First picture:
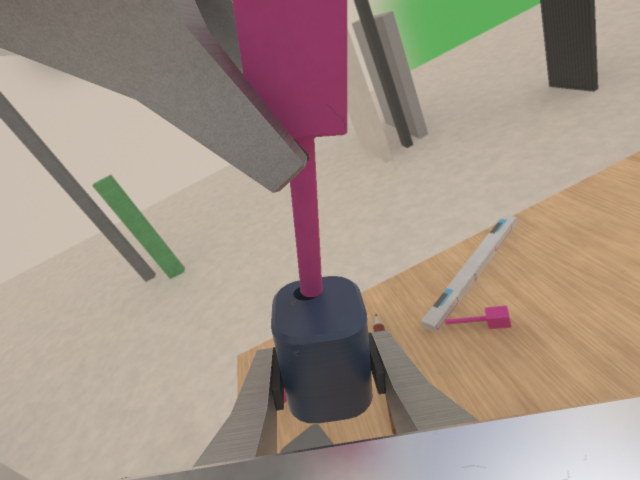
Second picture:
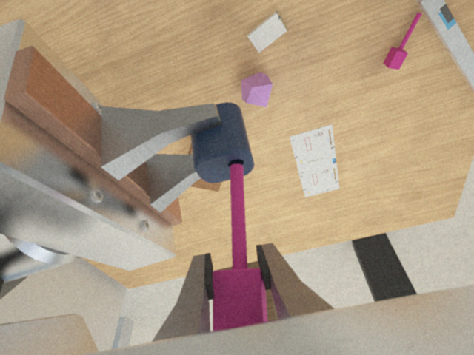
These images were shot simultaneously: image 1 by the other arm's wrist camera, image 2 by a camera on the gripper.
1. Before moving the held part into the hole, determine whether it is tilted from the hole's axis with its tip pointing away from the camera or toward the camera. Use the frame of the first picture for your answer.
away
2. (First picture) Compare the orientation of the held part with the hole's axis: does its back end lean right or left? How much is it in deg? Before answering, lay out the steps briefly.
Tip at [311, 289]
50 mm back along its center line: [293, 51]
If it were straight, that would be at [275, 50]
The difference has a component of 16.5 px right
At about 6.09 px/mm, that's 16.5 / 6.09 = 2.7 mm
Its back end leans asin(2.7 / 50) = 3° that way, so its tip points left
Final answer: right, 3 deg
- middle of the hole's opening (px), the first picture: [306, 292]
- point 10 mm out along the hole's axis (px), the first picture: [300, 255]
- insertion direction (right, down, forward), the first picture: [0.12, 0.89, 0.45]
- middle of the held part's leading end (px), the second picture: [236, 167]
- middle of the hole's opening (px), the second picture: [235, 163]
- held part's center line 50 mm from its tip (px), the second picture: [241, 309]
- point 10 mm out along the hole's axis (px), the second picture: [240, 186]
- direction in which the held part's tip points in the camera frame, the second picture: [-0.03, -0.91, 0.41]
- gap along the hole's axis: 0.8 mm
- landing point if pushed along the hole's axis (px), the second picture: [236, 165]
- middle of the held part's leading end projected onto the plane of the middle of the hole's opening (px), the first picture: [311, 292]
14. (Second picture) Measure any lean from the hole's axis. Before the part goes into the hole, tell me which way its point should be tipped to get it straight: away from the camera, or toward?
Away
